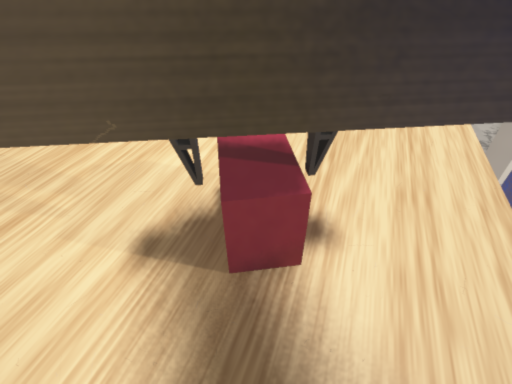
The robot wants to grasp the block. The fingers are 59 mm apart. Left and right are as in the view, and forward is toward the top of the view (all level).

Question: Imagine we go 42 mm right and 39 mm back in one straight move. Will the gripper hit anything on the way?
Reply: Yes
